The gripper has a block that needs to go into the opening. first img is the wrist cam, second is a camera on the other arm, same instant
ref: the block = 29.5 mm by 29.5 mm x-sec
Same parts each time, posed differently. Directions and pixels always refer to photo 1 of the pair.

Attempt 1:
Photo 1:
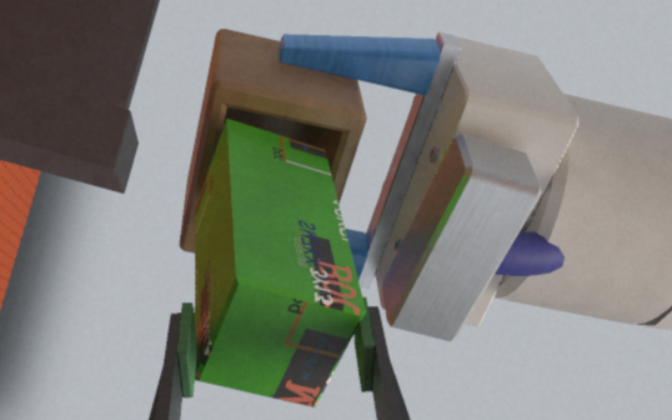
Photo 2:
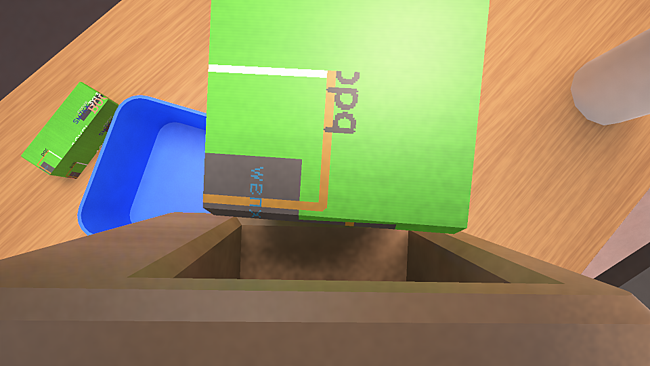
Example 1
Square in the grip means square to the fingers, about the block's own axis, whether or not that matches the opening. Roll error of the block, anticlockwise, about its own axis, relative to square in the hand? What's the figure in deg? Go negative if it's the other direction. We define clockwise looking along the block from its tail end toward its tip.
-22
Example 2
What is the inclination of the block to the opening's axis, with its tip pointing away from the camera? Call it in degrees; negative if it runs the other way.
+1
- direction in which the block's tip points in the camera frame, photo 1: [-0.06, -0.61, 0.79]
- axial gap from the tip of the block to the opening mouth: 3.8 mm

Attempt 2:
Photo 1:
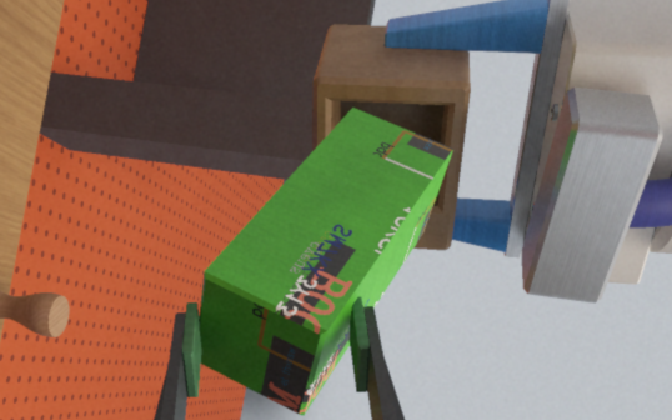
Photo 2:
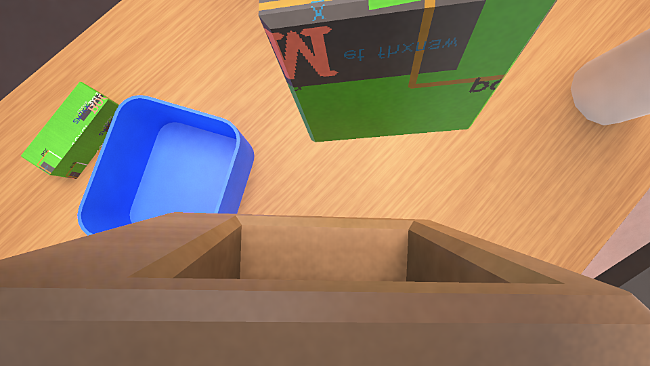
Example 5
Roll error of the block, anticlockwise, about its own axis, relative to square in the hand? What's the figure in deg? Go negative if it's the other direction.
-11
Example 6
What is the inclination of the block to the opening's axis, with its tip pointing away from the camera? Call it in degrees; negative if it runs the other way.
-3
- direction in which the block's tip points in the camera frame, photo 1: [0.47, -0.61, 0.64]
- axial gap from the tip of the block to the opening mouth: 20.8 mm

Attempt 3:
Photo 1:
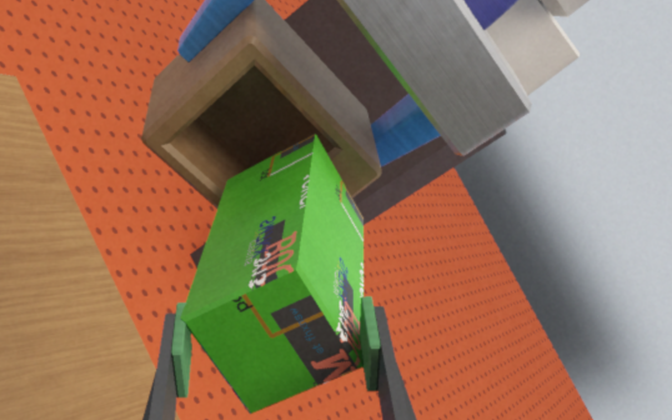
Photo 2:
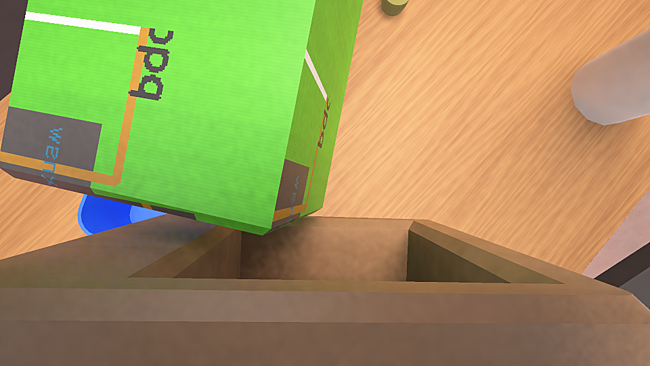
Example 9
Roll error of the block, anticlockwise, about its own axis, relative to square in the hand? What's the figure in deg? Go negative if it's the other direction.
+29
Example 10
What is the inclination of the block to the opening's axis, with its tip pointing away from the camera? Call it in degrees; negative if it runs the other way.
+7
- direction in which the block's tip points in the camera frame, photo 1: [0.09, -0.53, 0.84]
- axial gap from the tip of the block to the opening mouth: 4.7 mm

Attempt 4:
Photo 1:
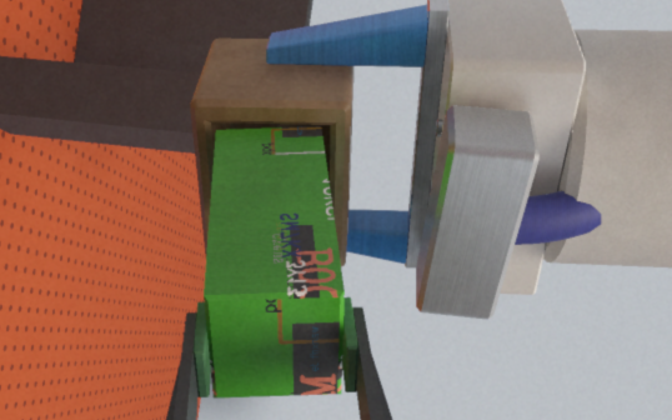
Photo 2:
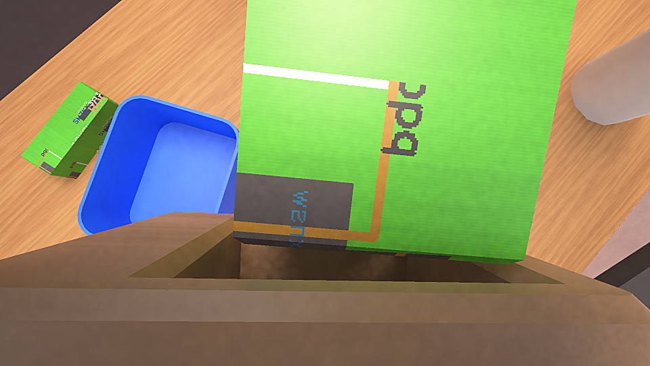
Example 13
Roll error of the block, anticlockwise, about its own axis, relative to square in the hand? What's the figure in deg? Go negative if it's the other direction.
0
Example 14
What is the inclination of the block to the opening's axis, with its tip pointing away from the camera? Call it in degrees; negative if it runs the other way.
+4
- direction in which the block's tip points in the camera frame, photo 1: [-0.01, -0.62, 0.78]
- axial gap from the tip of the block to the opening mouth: 2.5 mm

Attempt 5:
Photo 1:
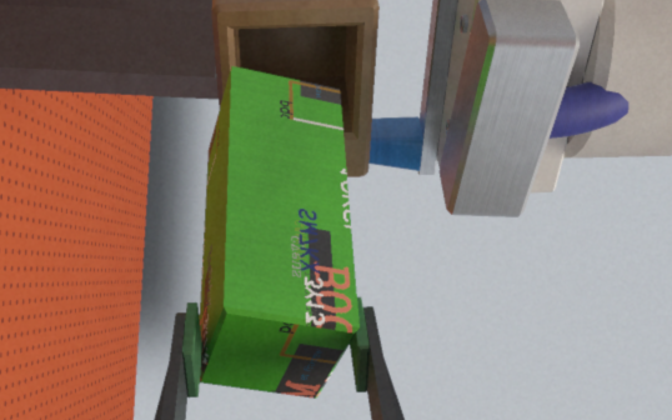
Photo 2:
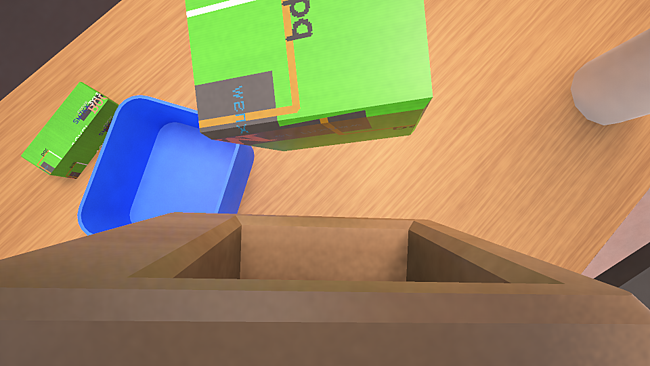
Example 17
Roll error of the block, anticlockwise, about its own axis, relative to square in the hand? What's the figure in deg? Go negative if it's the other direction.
-16
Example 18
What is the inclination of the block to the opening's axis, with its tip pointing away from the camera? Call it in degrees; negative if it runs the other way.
-8
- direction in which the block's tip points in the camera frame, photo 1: [0.00, -0.81, 0.59]
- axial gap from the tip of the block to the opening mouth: 15.4 mm
